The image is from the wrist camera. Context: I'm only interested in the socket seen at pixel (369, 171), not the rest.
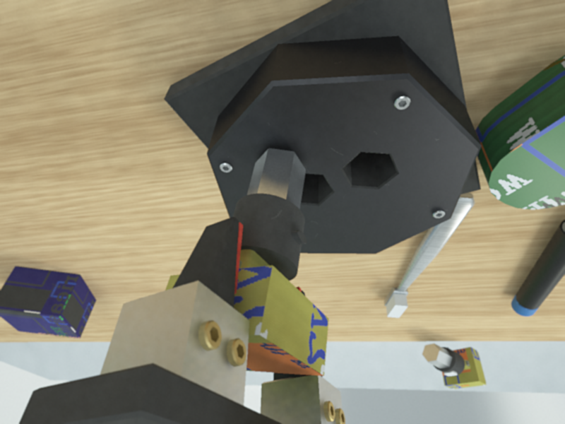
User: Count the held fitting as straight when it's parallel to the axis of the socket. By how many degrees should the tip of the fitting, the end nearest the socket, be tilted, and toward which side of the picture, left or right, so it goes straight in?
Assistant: 4.8° to the left

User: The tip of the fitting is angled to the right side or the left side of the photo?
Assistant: It is angled to the right side.

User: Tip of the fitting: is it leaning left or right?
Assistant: Right.

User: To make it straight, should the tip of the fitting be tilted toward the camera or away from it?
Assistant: The tip should be tilted 3.7° away from the camera.

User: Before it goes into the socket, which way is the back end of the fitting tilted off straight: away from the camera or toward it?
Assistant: The back end is tilted 3.7° away from the camera.

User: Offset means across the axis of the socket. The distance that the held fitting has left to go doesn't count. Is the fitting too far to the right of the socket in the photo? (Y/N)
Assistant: N

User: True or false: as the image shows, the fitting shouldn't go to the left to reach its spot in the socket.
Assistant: True

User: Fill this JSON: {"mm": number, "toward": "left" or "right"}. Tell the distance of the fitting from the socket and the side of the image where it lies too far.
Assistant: {"mm": 31.4, "toward": "left"}

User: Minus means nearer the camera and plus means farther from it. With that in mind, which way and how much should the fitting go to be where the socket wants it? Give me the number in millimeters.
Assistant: +5.8 mm
